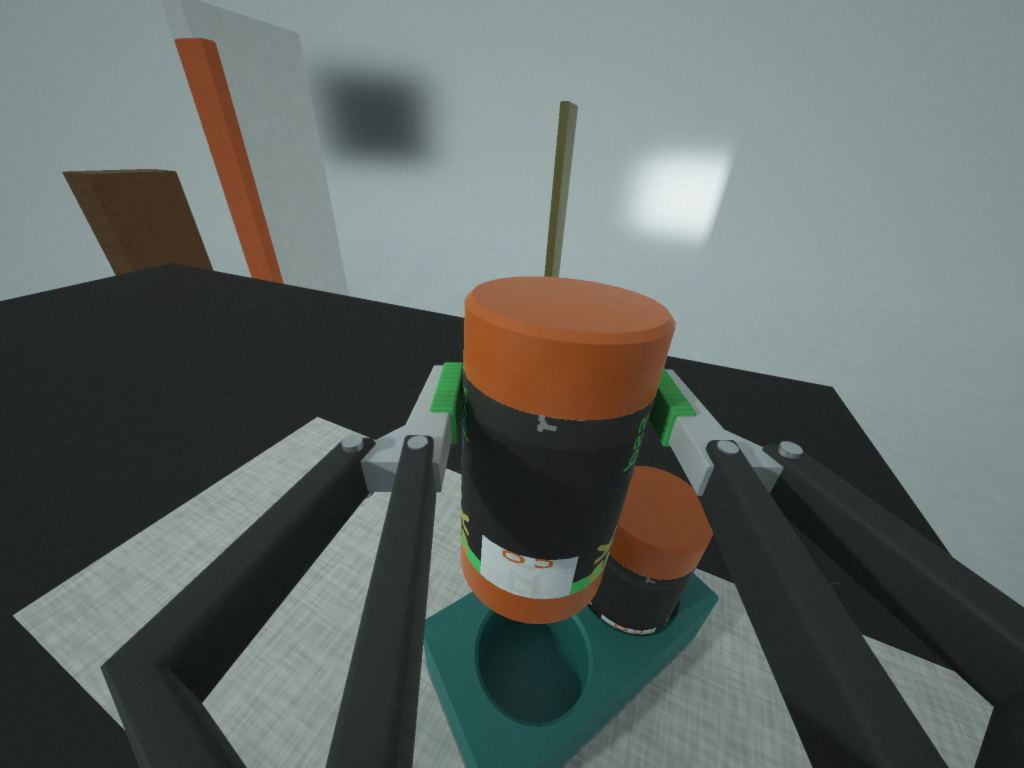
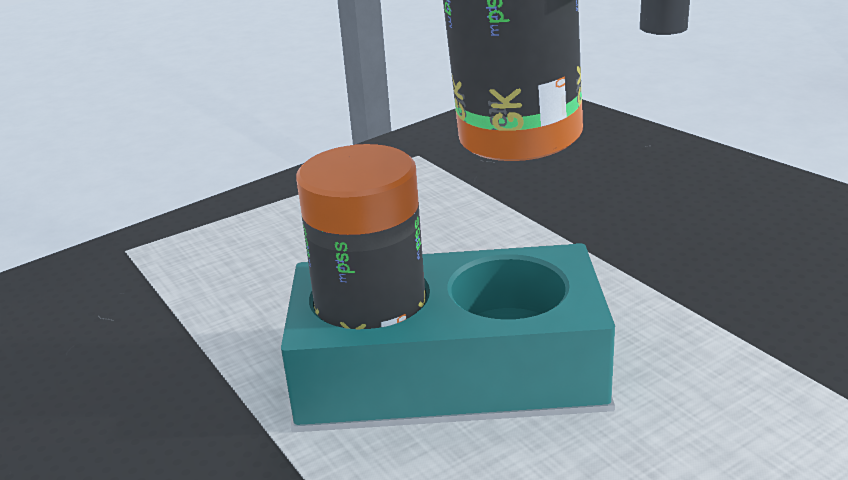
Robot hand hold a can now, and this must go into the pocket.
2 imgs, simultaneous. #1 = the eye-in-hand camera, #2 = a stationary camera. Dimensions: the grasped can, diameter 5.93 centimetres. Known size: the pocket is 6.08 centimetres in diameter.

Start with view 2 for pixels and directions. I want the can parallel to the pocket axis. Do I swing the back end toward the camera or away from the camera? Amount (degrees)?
3° away
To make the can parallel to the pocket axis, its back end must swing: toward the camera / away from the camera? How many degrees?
3° away
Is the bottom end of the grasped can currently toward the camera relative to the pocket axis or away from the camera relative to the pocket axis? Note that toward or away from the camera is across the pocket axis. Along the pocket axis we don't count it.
Toward
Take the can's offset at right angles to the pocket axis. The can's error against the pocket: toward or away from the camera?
Toward
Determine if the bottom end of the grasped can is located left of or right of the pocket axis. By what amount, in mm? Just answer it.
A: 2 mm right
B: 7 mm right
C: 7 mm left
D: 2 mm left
B
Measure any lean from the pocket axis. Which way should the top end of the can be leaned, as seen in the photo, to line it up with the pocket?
Right
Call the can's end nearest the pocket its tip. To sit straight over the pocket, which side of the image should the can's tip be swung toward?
Left
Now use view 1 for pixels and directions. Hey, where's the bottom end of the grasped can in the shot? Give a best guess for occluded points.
(530, 554)
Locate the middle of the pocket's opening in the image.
(533, 650)
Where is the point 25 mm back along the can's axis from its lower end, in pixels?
(537, 511)
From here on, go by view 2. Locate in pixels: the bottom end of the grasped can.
(520, 133)
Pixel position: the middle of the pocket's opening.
(508, 285)
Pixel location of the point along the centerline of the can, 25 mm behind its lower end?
(516, 85)
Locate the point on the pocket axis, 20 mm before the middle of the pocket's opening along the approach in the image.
(507, 252)
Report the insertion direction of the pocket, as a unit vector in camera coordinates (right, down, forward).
[0.06, 0.87, 0.49]
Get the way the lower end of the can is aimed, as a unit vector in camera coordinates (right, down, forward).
[0.13, 0.84, 0.53]
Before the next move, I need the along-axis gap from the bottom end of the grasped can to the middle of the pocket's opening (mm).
88
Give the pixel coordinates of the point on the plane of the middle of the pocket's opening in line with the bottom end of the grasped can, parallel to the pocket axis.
(522, 288)
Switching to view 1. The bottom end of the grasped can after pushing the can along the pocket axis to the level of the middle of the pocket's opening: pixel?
(519, 650)
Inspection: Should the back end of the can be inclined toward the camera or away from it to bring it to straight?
The back end should be inclined 5° toward the camera.
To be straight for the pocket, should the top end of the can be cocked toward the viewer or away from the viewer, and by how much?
Toward the viewer, 5°
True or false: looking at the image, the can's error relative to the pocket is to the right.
False
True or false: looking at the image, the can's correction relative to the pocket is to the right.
True
